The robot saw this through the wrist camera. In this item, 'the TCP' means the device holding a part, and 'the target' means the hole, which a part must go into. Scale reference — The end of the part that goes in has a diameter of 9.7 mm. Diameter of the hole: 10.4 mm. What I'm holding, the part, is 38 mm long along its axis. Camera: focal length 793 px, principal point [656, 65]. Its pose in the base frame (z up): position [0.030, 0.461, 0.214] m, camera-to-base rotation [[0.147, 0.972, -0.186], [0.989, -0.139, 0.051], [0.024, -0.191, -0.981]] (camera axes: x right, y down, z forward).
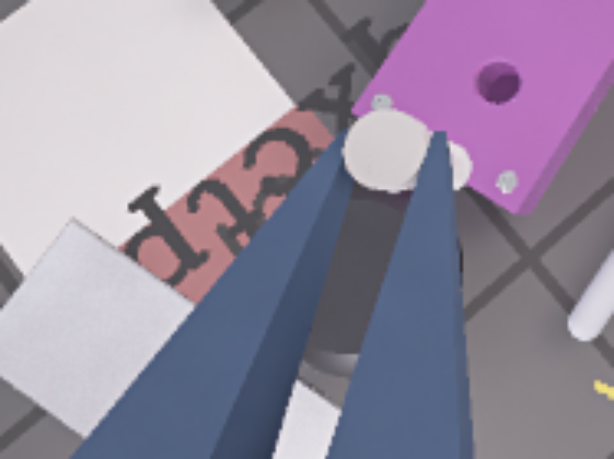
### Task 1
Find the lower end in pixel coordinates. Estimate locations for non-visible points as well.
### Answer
[446, 167]
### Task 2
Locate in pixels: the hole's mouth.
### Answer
[497, 82]
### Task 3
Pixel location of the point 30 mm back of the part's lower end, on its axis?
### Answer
[401, 154]
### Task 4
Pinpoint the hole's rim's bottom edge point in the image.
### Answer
[496, 103]
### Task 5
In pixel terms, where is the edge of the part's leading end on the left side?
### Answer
[423, 167]
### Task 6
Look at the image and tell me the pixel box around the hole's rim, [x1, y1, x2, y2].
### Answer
[475, 60, 519, 103]
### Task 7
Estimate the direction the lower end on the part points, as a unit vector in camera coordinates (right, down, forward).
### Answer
[-0.02, 0.20, 0.98]
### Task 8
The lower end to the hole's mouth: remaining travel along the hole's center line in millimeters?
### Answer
Hard to tell when looking along the axis: probably 26 to 46 mm. A look from the side would settle it.
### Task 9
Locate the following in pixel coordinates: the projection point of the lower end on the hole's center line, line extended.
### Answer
[469, 54]
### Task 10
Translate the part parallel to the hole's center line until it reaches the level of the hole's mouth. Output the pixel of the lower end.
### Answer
[479, 176]
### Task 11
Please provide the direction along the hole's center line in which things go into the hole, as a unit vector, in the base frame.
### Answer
[0.00, 0.00, -1.00]
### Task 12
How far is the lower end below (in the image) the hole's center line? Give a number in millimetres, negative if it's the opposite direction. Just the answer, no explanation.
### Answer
22.4
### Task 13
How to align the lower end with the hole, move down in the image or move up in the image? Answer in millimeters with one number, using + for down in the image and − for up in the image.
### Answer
-22.4
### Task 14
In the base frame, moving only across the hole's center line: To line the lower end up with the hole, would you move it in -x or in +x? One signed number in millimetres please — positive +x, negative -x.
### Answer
-21.7
